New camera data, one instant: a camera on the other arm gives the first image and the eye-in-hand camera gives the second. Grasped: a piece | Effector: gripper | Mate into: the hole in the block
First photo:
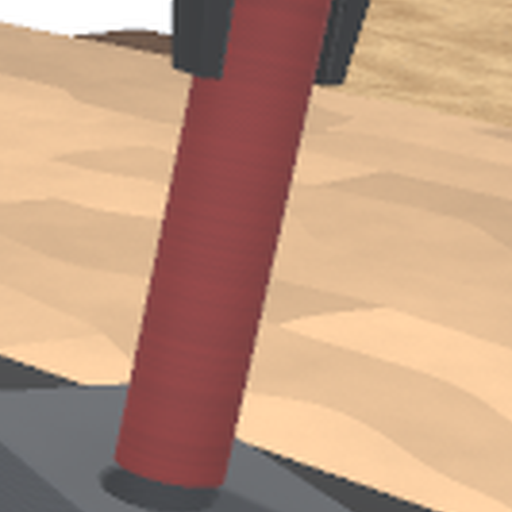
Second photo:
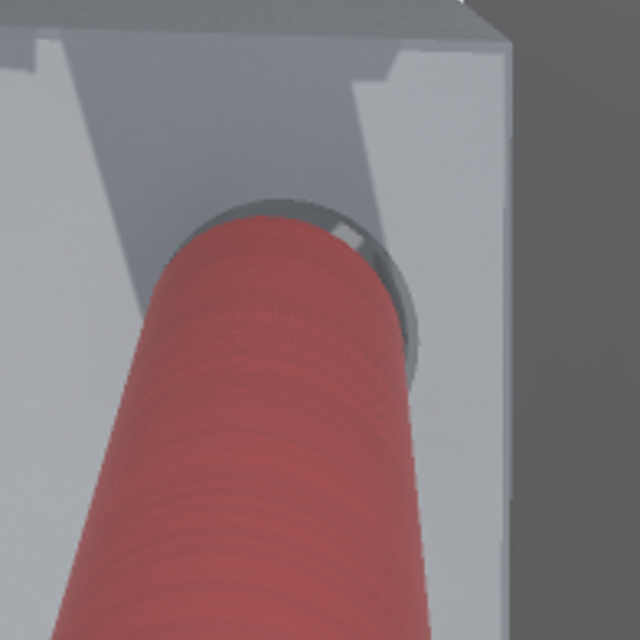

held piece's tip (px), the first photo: (169, 468)
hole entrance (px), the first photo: (158, 486)
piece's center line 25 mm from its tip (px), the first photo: (195, 344)
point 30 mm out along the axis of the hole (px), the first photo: (183, 342)
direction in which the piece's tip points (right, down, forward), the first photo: [-0.19, 0.96, 0.20]
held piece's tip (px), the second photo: (272, 344)
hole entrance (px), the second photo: (282, 338)
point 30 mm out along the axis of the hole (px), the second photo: (314, 510)
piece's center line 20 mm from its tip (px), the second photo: (259, 475)
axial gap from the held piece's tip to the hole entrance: 4.1 mm
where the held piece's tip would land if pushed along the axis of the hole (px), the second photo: (269, 326)
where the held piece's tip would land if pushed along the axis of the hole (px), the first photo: (165, 487)
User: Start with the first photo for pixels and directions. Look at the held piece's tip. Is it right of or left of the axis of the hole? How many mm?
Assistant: 1.5 mm right
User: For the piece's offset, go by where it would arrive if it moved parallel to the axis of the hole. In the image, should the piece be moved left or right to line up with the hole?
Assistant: Left
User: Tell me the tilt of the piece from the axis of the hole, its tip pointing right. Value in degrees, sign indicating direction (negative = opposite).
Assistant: -2
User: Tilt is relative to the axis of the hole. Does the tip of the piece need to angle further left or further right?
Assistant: Further right
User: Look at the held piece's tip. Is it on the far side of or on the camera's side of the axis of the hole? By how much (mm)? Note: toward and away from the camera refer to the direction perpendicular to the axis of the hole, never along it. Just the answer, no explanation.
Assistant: 0.0 mm
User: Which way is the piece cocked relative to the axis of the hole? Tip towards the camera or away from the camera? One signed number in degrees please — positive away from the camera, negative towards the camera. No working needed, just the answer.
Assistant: -7
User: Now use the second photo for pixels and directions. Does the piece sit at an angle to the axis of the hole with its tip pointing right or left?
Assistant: right
